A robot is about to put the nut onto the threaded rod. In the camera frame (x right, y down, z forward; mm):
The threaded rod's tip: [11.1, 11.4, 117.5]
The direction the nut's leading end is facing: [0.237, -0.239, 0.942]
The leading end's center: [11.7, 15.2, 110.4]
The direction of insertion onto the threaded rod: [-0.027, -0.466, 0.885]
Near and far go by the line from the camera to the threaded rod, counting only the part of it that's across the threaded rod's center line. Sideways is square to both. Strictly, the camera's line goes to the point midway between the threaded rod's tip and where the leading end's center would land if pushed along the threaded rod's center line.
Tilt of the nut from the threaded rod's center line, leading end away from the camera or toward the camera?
away
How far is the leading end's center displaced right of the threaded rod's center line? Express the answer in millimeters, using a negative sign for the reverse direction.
0
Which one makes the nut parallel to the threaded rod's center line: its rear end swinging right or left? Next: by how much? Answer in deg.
right, 12.0°
